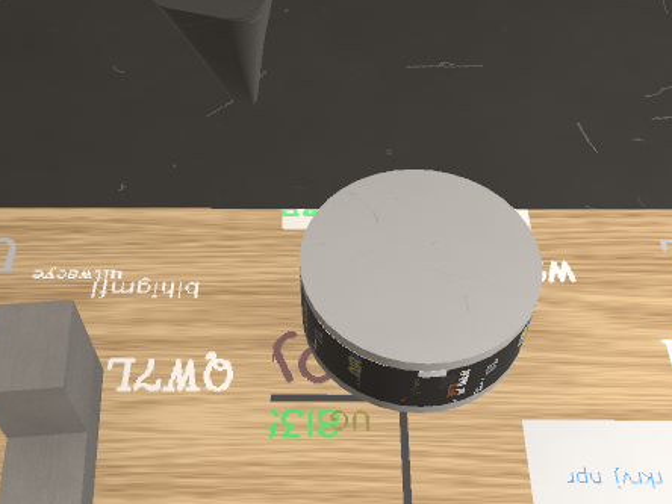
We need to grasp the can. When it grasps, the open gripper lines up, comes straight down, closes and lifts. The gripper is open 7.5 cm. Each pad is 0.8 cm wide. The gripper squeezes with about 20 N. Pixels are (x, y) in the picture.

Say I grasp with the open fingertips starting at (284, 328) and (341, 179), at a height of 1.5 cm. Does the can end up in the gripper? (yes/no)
no
